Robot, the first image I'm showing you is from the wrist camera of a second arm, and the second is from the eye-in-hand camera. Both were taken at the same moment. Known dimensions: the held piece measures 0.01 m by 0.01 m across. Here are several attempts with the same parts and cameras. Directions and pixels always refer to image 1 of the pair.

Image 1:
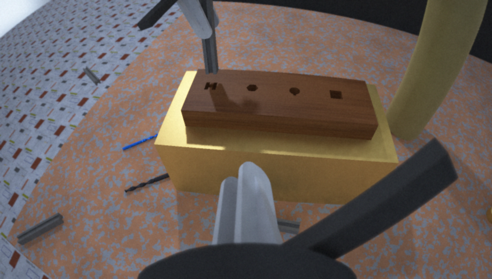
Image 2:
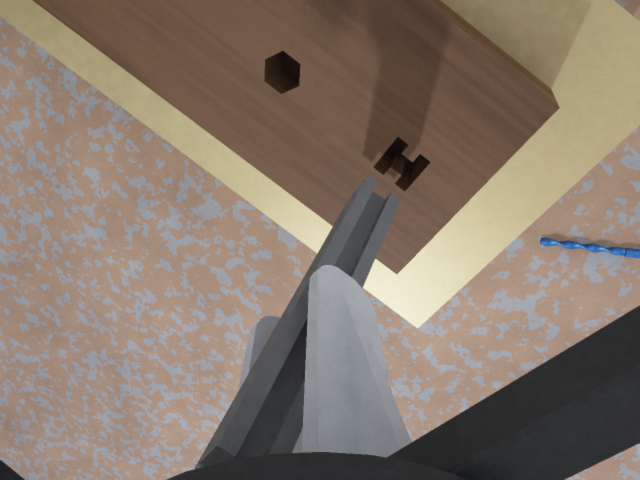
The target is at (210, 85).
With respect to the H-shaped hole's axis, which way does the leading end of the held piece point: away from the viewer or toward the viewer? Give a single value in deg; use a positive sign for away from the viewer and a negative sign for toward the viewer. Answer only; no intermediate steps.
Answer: -10

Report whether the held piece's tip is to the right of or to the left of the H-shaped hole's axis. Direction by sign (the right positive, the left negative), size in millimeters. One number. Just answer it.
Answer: 3.1

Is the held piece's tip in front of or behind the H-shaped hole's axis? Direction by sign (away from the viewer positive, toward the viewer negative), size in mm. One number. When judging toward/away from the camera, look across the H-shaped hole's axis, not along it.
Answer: 7.5

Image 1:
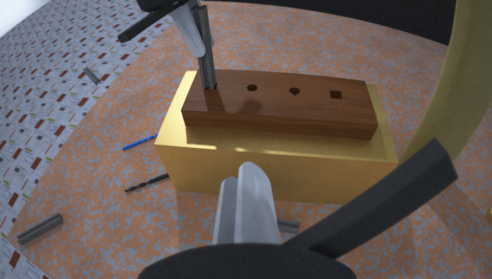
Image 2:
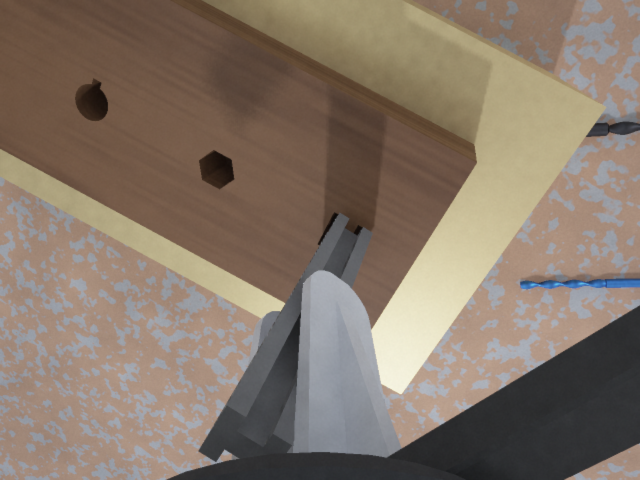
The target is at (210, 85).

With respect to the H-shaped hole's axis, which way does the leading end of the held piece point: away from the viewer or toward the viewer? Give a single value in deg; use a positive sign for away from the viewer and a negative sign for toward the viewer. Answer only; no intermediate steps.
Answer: 0

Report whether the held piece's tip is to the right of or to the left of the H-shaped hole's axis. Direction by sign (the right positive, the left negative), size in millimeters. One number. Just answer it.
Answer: -1.1

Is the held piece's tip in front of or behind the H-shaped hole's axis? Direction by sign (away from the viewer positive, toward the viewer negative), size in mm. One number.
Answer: -0.8

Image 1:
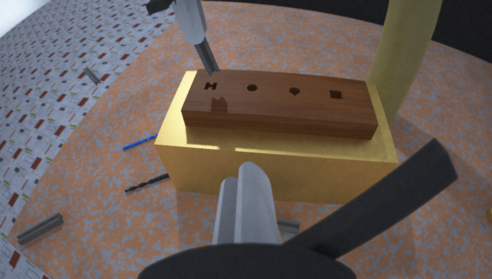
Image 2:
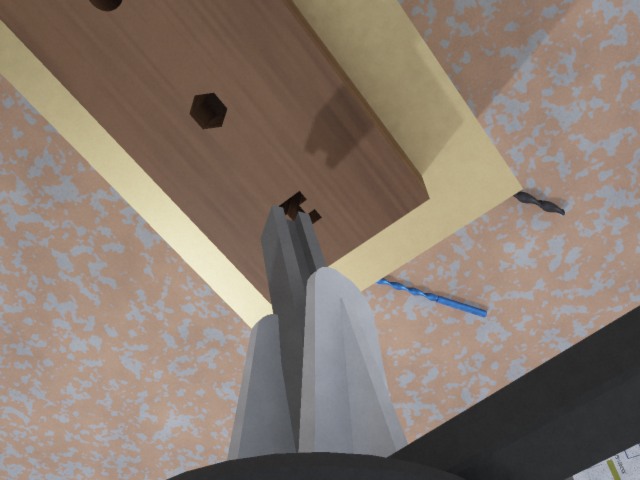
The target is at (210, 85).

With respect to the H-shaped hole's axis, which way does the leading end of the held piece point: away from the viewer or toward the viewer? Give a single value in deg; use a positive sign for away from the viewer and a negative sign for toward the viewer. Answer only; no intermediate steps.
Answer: 4

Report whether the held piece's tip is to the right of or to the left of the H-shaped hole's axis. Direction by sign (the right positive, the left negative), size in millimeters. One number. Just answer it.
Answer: 3.8

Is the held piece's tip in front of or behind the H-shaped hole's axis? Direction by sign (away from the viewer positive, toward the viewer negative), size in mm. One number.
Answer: -2.9

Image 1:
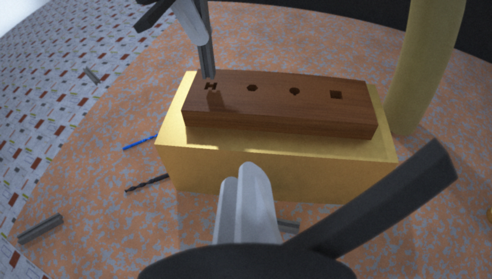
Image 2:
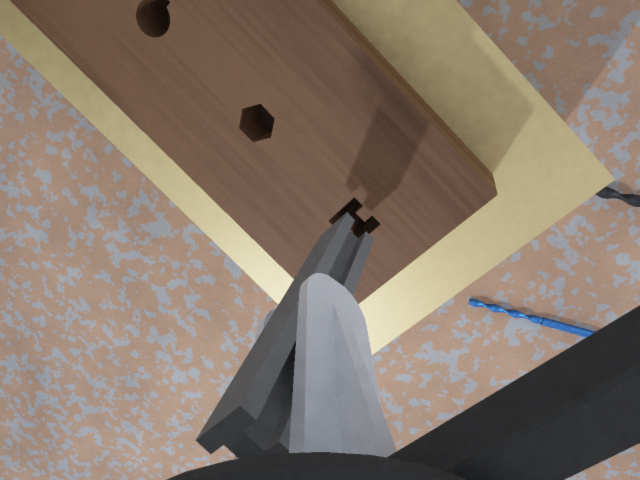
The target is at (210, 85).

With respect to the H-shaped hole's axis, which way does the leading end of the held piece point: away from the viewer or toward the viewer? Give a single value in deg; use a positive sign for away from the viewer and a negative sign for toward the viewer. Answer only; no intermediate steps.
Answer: 0

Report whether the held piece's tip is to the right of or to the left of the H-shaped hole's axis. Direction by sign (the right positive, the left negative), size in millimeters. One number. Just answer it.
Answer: 0.0

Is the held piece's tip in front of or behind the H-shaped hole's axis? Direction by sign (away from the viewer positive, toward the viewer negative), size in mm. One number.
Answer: 0.0

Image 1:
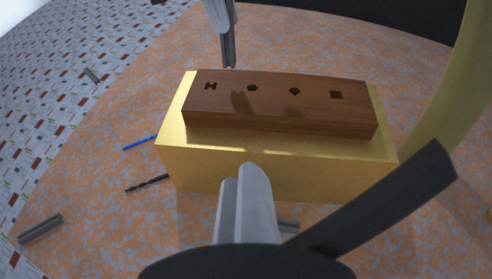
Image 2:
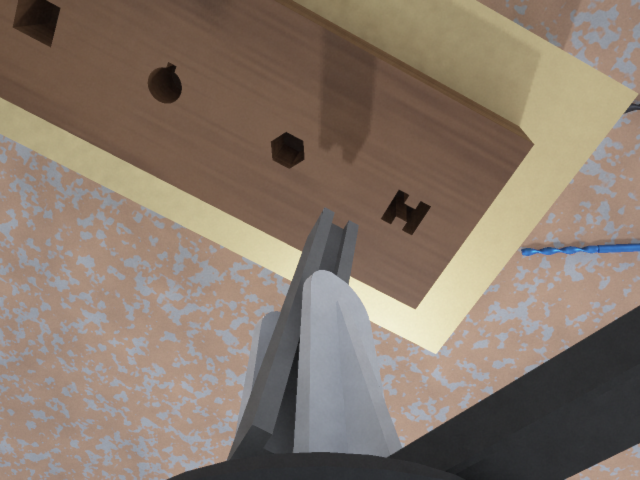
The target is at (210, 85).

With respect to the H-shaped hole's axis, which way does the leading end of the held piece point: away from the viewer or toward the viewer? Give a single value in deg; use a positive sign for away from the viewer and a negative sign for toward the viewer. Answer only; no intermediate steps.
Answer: 0

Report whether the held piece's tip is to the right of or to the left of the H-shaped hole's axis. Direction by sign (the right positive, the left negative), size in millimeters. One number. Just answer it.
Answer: 19.0

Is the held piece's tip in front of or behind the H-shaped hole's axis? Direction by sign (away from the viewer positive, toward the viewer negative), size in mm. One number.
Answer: 2.6

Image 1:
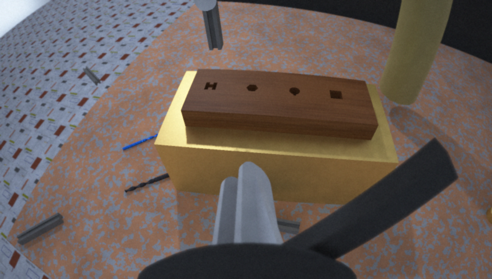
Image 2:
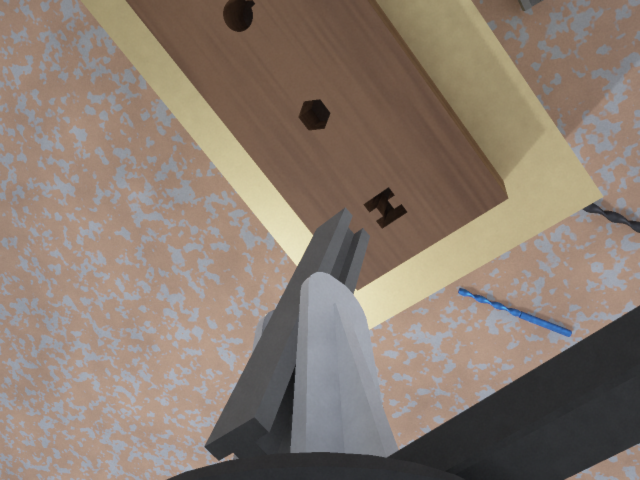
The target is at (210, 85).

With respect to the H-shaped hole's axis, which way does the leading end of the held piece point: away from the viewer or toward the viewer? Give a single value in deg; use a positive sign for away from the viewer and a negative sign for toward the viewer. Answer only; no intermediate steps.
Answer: -1

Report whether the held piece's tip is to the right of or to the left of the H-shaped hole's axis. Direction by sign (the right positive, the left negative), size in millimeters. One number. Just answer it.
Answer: 9.2

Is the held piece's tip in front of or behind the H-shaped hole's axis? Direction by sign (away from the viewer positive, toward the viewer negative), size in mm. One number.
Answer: -2.1
